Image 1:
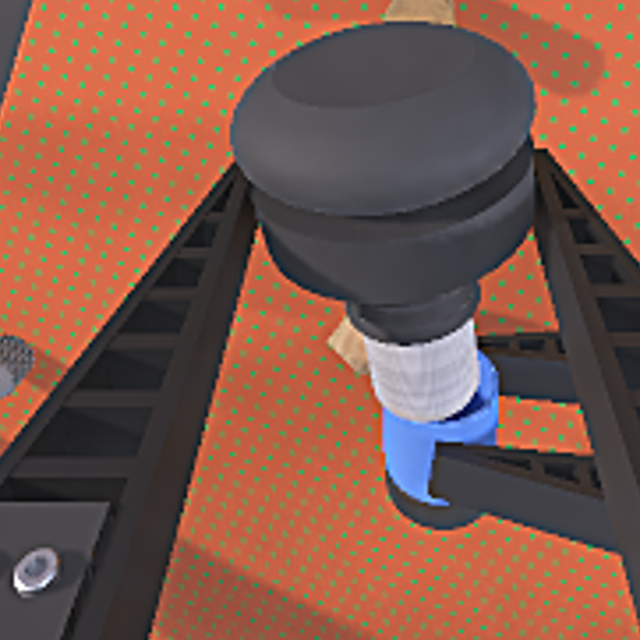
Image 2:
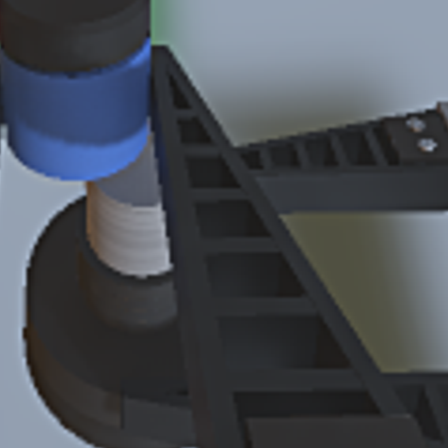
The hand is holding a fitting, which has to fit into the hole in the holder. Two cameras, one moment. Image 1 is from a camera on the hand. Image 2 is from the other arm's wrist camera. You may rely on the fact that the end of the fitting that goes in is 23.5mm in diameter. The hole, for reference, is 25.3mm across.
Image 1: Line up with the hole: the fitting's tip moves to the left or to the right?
right
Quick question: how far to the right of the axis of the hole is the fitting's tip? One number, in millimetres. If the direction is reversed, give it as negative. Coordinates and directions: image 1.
-3.1
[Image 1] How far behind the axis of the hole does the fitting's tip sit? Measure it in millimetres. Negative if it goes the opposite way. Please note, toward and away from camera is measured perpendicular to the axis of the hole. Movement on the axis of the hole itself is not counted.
-13.2
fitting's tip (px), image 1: [426, 379]
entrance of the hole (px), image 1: [440, 378]
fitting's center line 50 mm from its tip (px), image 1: [394, 186]
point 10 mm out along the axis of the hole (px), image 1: [440, 345]
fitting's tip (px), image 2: [141, 160]
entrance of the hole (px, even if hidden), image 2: [76, 128]
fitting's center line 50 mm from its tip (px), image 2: [137, 292]
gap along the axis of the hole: 12.7 mm
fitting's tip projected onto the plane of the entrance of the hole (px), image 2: [141, 113]
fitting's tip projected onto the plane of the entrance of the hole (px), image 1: [427, 423]
